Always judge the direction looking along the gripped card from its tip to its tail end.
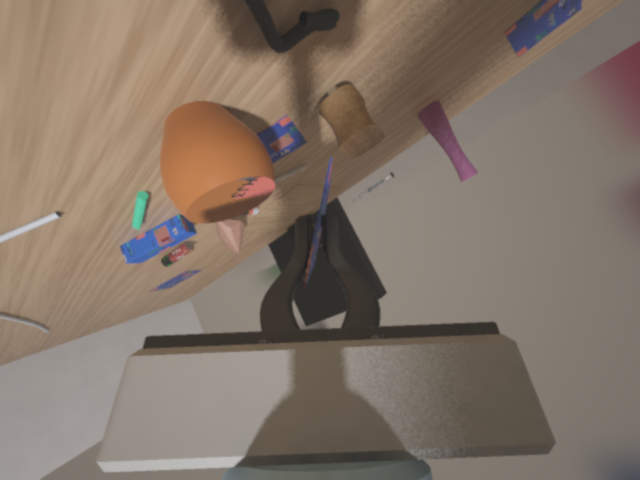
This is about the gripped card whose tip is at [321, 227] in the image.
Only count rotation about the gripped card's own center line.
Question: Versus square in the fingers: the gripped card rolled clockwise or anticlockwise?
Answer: anticlockwise

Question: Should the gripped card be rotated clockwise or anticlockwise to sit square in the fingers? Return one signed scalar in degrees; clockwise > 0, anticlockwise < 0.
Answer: +14
